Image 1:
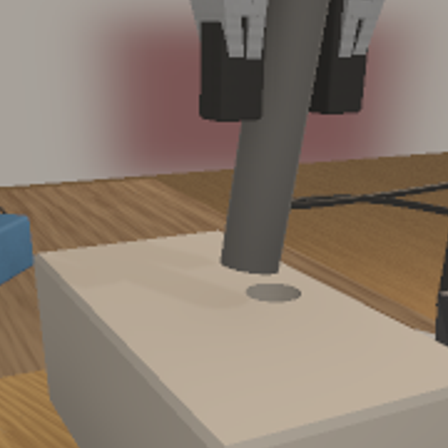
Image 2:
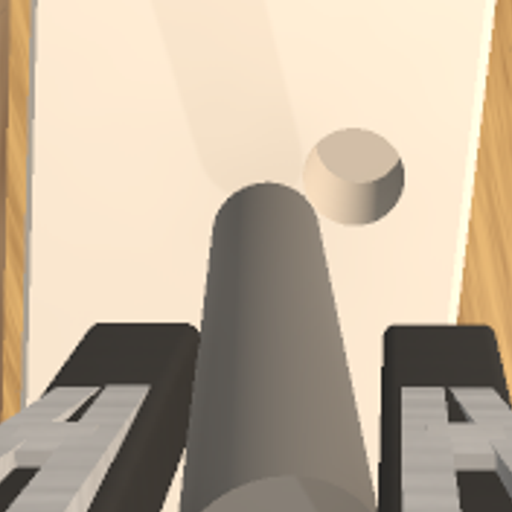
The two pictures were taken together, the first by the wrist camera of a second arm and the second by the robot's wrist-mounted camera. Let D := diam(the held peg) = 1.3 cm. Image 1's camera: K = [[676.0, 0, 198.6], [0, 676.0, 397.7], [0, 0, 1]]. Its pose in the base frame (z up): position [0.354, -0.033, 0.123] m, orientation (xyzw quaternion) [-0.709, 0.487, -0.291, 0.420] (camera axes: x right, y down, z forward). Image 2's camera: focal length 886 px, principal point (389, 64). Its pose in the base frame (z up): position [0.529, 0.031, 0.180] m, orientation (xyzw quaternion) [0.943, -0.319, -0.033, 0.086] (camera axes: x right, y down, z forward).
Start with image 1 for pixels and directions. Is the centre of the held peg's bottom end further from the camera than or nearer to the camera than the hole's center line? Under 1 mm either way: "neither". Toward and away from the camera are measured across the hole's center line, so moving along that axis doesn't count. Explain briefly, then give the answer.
Image 1: tip at (249, 266), hole at (273, 292)
Image 2: tip at (266, 233), hole at (353, 177)
Let g be the gap along the axis, d the offset away from image 1's camera, and s the offset to the right in image 1
s ≈ -5.7 mm
In image 1 it looks 5.3 mm out along the axis: 0.94 g + 0.33 d + 0.01 s = 5.3
In image 2 it looks 8.3 mm out along the axis: 0.31 g - 0.84 d + 0.45 s = 8.3
Solving: g = 9.1 mm, d = -9.6 mm
Answer: nearer
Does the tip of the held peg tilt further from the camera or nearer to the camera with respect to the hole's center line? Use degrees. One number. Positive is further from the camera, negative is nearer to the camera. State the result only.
-6
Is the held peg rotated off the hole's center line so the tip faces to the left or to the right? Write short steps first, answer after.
Tip at (249, 266)
30 mm back along its center line: (274, 120)
If it were straight, that would be at (255, 119)
The difference has a component of 18.8 px to the right
At about 5.02 px/mm, that's 18.8 / 5.02 = 3.7 mm
Its tail end leans asin(3.7 / 30) = 7° that way, so its tip points to the left
Answer: left
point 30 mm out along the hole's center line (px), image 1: (280, 160)
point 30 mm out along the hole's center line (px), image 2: (339, 272)
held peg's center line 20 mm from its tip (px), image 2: (269, 306)
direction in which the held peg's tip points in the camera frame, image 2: [-0.15, -0.18, 0.97]
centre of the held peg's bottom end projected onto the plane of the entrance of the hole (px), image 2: (276, 207)
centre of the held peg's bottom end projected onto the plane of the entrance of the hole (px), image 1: (247, 305)
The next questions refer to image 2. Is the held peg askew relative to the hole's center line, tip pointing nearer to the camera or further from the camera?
further
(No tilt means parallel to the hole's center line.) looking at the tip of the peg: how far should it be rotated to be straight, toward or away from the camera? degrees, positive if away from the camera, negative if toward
-3°
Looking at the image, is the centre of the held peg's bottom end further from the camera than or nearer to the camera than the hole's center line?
further
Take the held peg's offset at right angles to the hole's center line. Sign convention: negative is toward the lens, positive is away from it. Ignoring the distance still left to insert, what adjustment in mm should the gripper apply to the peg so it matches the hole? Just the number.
-6.8
